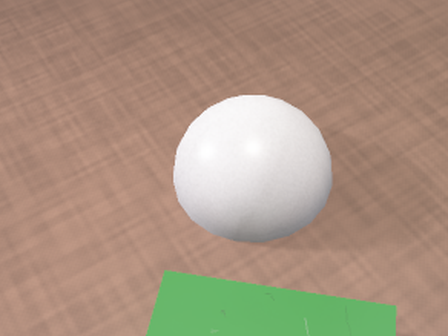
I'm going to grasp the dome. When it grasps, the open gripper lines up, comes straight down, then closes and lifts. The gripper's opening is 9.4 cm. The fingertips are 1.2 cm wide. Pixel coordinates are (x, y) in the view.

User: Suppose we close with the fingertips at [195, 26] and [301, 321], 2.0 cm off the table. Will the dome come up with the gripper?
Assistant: No.
